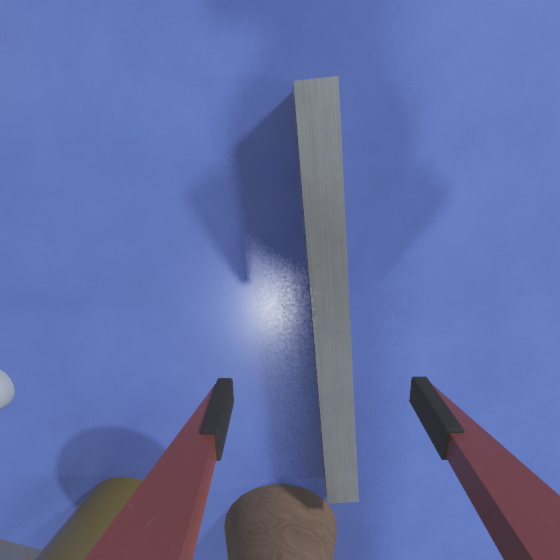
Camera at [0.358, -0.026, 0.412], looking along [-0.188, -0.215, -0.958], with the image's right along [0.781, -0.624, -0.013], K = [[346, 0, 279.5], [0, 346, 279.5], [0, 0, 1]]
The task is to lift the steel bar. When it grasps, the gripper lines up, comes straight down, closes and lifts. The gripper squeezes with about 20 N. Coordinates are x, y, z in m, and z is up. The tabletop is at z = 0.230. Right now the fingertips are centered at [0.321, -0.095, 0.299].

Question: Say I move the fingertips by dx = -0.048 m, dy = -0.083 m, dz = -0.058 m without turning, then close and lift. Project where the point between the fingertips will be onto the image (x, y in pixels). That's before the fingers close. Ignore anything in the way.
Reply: [328, 468]

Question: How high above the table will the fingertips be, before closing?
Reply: 0.011 m

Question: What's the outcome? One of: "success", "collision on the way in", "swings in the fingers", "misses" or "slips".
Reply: swings in the fingers

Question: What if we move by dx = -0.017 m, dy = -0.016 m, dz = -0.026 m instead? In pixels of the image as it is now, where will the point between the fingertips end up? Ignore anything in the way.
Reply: [307, 398]

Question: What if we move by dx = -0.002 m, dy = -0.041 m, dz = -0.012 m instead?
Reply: [371, 440]

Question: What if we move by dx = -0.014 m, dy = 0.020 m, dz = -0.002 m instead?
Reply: [259, 369]

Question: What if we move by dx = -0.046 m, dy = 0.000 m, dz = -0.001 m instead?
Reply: [229, 448]

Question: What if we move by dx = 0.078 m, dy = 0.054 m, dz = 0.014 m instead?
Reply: [443, 118]

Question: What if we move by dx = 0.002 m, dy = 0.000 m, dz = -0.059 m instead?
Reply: [312, 323]

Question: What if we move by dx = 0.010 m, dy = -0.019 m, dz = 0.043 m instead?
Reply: [412, 514]
